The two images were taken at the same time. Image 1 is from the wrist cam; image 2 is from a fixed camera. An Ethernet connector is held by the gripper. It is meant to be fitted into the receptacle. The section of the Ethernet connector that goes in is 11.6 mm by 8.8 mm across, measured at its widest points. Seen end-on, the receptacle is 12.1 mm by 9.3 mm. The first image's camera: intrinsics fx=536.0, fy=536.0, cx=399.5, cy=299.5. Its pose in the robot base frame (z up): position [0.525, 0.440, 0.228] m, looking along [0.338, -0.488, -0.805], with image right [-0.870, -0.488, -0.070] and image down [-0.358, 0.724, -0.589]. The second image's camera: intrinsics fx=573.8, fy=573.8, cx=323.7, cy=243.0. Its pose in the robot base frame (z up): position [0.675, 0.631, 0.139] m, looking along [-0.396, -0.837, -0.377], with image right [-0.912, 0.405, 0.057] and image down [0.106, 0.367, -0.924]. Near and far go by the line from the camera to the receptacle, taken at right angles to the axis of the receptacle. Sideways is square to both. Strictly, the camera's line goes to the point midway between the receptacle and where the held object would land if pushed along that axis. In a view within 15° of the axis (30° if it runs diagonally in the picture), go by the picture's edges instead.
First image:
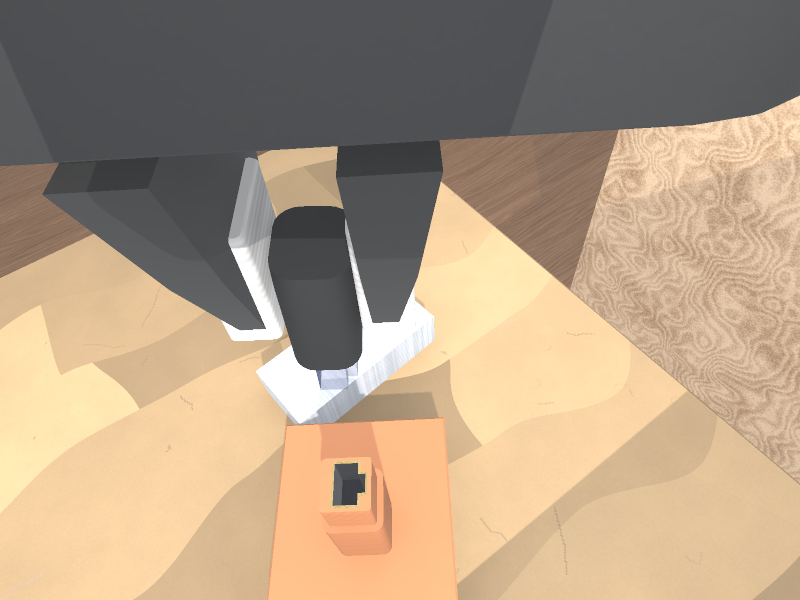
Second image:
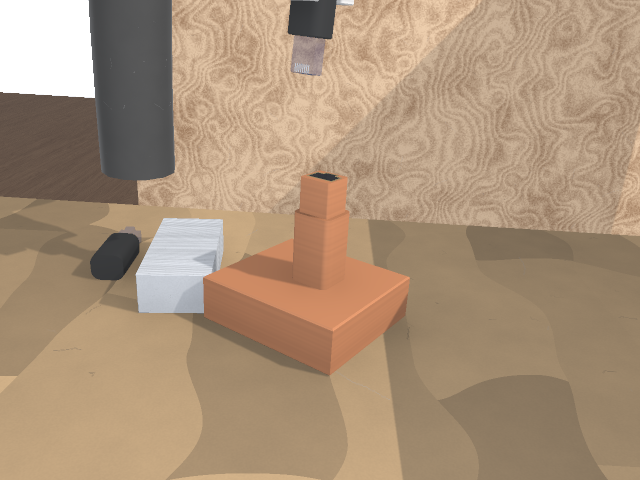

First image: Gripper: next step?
Swing the Ethernet connector's top 3.8° left and 3.0° to the far side, pivoting on its tip. Move the Ethernet connector 9 mm left and 13 mm to the near side. Then push it straight in.
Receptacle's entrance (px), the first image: [345, 483]
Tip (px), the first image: [335, 368]
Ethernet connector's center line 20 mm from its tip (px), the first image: [327, 324]
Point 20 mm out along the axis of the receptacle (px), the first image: [333, 459]
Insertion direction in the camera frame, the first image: [0.07, 0.59, 0.80]
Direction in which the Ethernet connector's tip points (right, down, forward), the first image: [-0.01, 0.57, 0.82]
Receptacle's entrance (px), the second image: [324, 176]
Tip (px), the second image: [305, 73]
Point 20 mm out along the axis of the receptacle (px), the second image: [327, 131]
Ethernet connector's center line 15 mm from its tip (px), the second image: [309, 36]
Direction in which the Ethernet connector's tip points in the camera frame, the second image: [-0.12, 0.94, 0.32]
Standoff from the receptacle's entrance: 42 mm
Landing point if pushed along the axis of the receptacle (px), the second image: [301, 168]
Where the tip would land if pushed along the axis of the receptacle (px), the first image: [358, 434]
